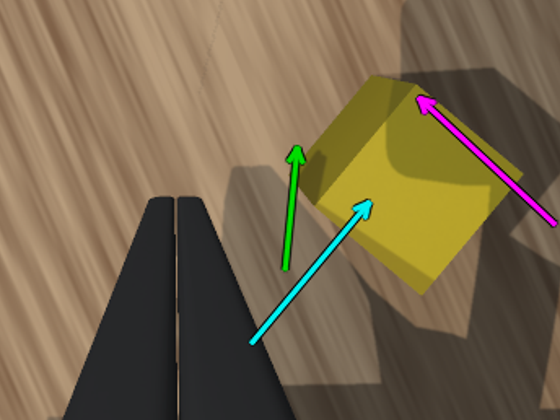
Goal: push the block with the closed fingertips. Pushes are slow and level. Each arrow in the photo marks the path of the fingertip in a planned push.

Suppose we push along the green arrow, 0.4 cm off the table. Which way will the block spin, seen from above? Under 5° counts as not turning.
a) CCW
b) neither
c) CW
c
